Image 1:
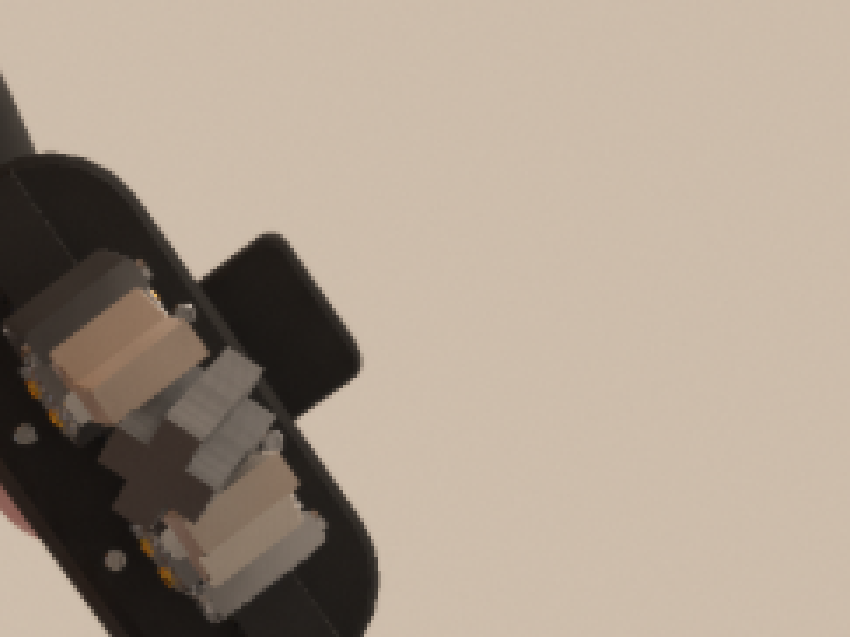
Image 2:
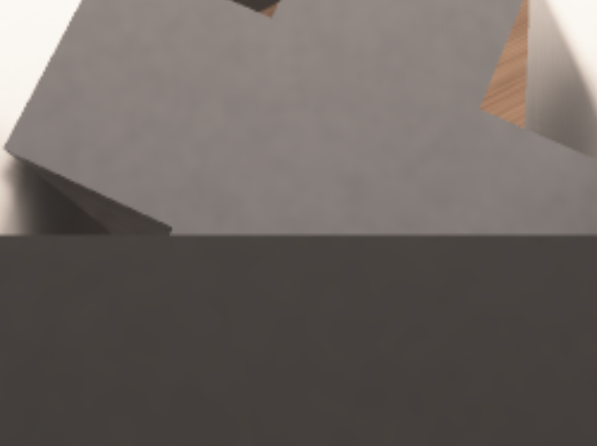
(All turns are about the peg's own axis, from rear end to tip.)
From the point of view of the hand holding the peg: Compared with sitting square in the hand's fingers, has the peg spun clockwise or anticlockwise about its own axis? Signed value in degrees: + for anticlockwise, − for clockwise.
-24

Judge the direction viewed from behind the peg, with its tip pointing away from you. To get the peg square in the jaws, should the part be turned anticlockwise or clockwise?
Anticlockwise

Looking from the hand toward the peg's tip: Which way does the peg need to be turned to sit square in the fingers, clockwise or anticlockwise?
Anticlockwise

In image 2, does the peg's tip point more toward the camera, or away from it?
Away

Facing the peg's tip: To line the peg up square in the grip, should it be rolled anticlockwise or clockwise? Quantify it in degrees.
Clockwise, 24 degrees
